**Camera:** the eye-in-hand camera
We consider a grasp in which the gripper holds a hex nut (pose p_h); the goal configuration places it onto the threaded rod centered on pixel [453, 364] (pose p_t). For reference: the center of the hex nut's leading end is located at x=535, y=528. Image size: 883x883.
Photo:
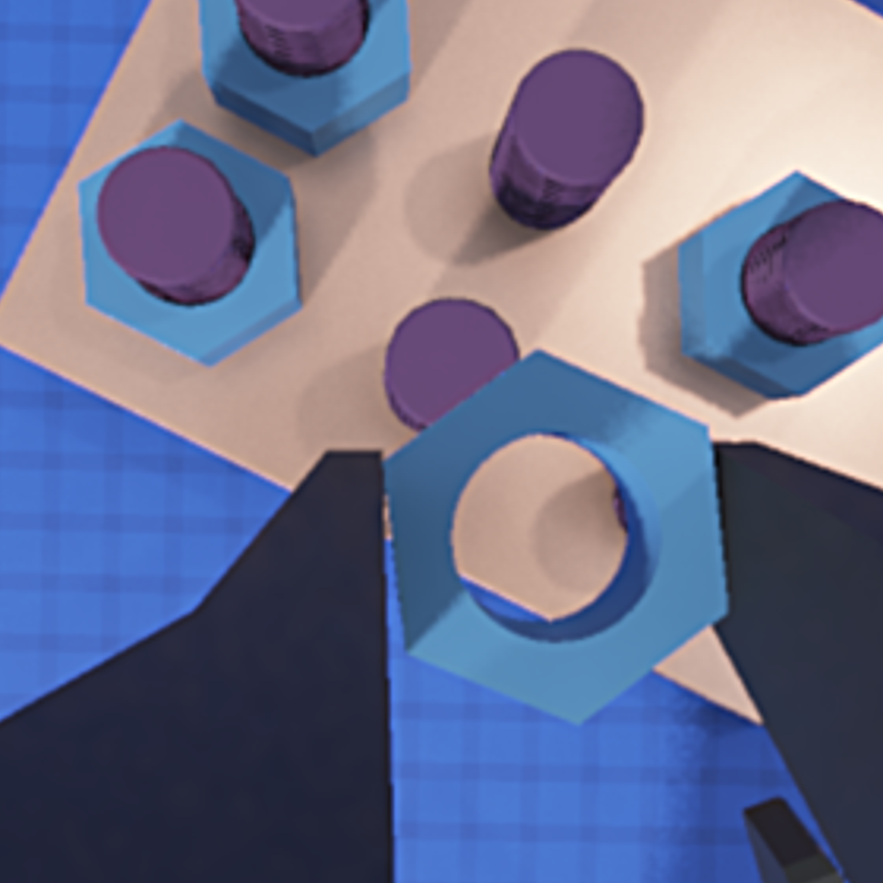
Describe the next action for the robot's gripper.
Move the hex nut 6.5 mm left and 21.2 mm up in the image. Then push it straight on.
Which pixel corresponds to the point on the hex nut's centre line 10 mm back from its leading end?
x=548, y=533
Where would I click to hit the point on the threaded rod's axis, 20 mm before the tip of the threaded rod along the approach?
x=463, y=352
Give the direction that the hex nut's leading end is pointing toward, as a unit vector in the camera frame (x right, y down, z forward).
[-0.10, -0.05, 0.99]
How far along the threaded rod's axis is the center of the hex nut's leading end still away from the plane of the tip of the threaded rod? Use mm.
Hard to tell when looking along the axis: roughly 38 to 57 mm. A side view would settle it.
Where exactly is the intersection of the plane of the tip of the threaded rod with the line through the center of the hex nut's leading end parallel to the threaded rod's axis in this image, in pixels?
x=498, y=512
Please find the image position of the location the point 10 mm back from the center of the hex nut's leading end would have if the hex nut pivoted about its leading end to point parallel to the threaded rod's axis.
x=548, y=533
